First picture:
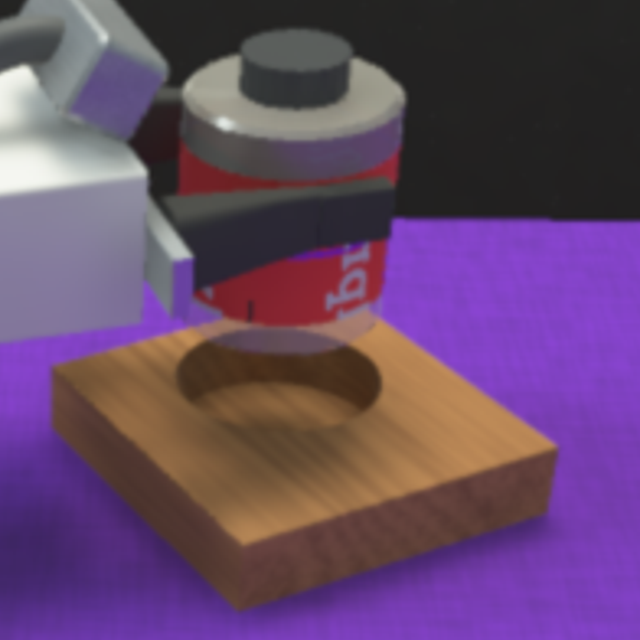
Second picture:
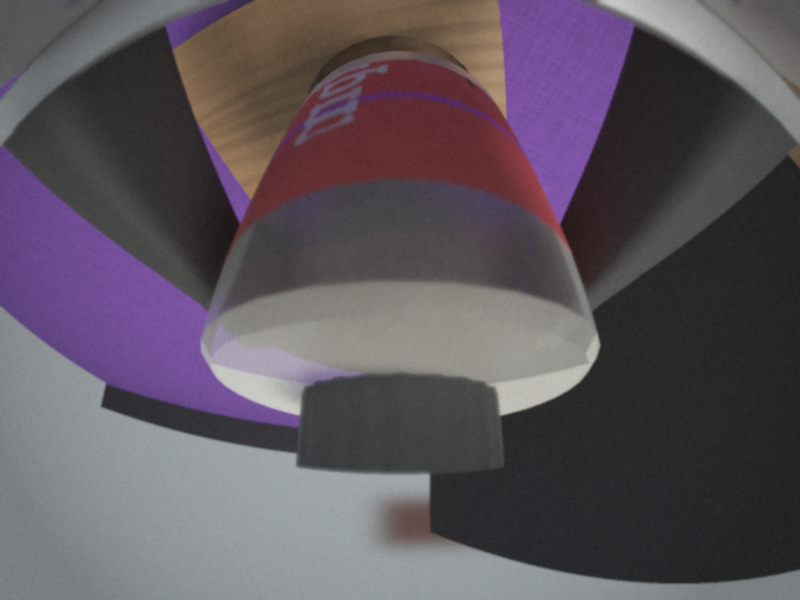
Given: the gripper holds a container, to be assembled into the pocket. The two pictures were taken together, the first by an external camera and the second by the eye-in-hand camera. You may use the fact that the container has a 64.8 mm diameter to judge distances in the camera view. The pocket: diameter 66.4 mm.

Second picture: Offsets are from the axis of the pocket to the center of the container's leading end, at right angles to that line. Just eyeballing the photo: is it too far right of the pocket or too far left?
It's too far right.
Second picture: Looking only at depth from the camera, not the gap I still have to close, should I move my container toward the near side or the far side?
Toward the far side.
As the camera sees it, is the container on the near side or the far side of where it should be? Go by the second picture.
the near side
